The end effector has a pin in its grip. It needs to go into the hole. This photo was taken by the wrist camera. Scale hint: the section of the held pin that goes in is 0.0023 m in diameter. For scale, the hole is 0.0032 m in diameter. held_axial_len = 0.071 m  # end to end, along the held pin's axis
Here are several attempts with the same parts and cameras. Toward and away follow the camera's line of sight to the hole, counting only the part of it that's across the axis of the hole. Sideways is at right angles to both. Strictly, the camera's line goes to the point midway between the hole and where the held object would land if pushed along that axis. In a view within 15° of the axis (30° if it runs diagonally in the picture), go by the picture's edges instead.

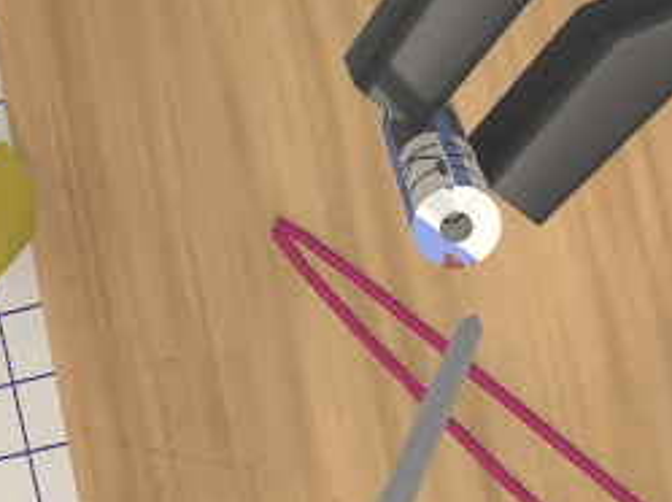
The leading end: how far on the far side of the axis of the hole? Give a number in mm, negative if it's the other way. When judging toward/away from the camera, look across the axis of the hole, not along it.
+3.1
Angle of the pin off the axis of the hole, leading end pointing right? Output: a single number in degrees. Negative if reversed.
+16
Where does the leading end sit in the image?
(476, 315)
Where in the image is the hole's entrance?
(456, 227)
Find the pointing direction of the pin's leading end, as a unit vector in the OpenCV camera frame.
[0.24, -0.23, 0.94]

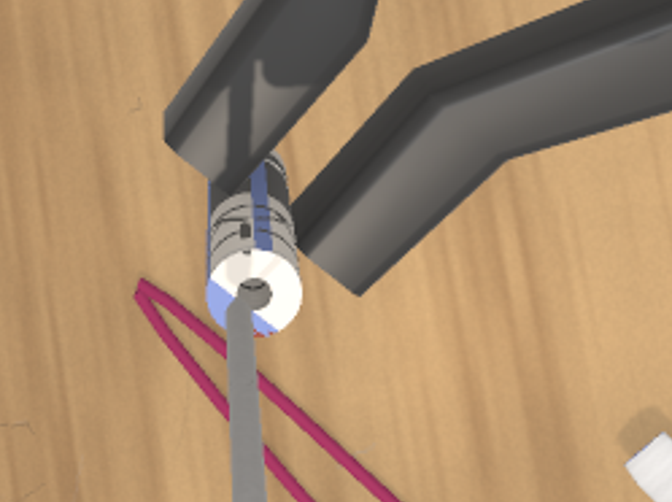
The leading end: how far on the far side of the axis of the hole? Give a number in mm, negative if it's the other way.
-0.5
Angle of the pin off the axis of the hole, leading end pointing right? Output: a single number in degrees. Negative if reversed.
-1
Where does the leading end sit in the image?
(237, 297)
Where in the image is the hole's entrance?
(254, 294)
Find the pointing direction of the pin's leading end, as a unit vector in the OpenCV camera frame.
[-0.10, -0.26, 0.96]

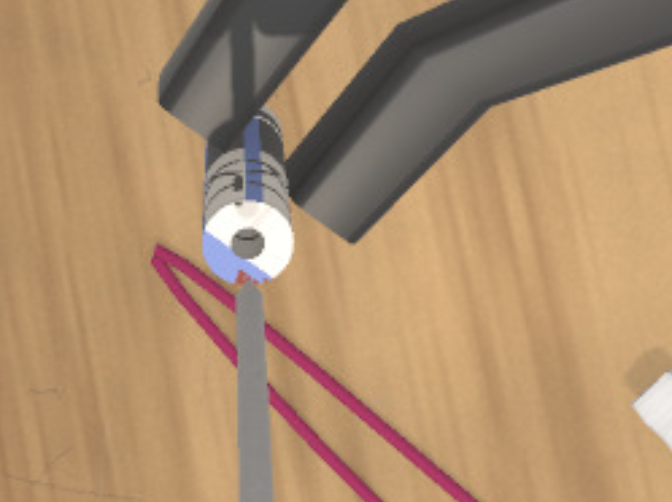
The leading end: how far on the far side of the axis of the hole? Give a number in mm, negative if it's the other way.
0.0
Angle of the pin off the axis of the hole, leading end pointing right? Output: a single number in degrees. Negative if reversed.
0
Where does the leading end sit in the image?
(249, 281)
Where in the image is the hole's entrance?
(247, 243)
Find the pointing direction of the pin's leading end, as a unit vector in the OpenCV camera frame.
[-0.08, -0.29, 0.95]

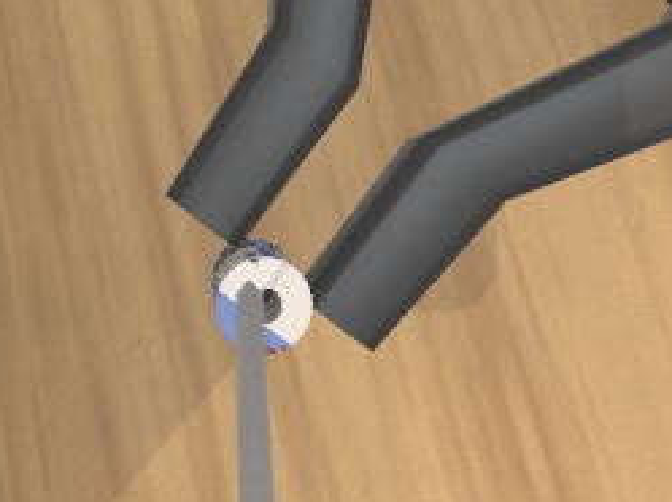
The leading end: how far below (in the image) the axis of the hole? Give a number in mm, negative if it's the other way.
-2.2
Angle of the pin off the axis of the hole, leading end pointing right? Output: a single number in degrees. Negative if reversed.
+1
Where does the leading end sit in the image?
(249, 281)
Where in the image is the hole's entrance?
(264, 305)
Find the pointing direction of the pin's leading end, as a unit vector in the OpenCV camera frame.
[-0.08, -0.29, 0.95]

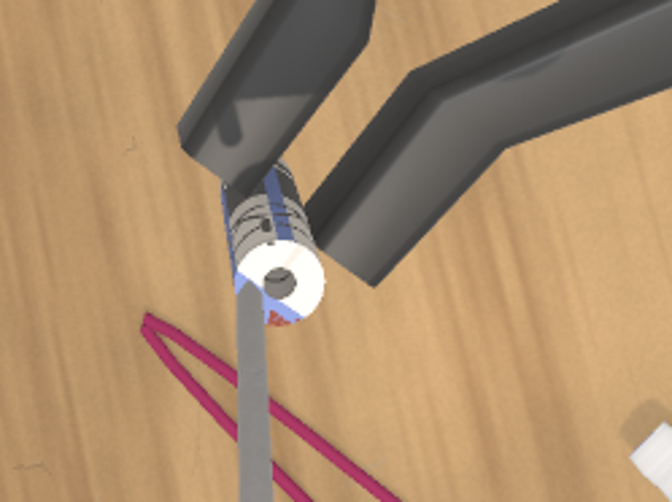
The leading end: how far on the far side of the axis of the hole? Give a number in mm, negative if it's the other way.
-4.2
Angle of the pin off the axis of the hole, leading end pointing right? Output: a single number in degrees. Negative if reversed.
+4
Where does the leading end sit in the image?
(249, 281)
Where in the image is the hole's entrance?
(279, 283)
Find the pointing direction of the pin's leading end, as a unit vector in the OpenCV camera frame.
[-0.08, -0.29, 0.95]

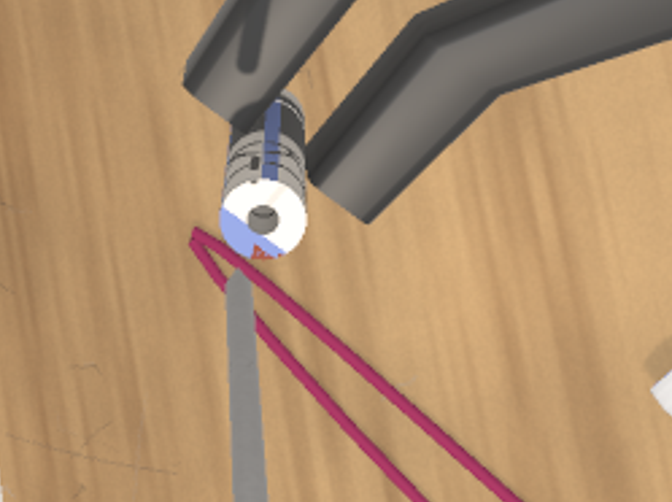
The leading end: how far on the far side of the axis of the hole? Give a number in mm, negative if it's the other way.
-2.0
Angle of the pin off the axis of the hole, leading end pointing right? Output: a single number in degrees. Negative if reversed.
-4
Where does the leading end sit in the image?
(237, 269)
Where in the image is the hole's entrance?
(262, 220)
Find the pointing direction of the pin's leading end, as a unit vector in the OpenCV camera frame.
[-0.10, -0.31, 0.95]

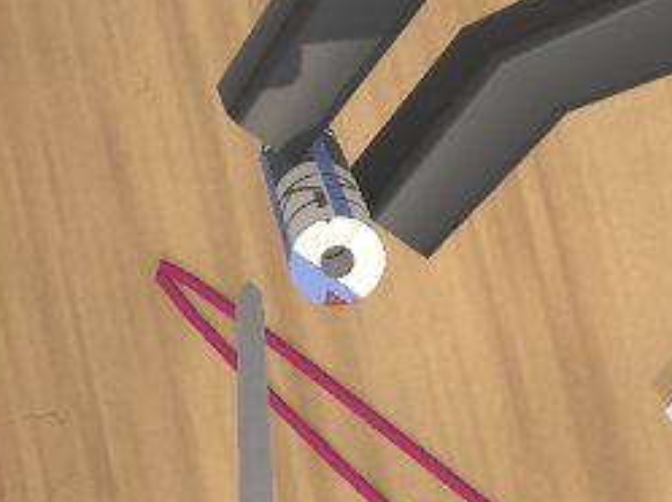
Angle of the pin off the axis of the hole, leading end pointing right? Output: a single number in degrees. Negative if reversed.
+4
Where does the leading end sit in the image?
(249, 281)
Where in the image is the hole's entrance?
(337, 262)
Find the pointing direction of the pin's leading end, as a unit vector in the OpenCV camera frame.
[-0.08, -0.29, 0.95]

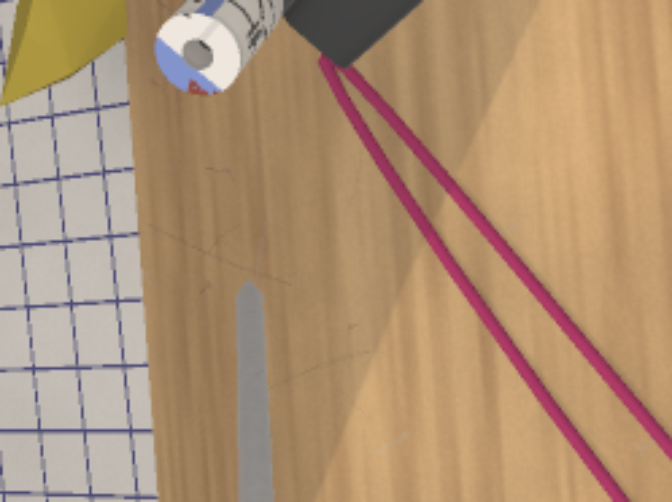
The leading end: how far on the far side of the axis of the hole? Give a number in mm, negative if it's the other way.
+6.4
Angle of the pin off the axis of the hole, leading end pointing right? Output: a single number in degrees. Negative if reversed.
-11
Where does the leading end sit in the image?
(249, 281)
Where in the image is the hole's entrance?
(197, 54)
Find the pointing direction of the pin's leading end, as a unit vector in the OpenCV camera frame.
[-0.08, -0.29, 0.95]
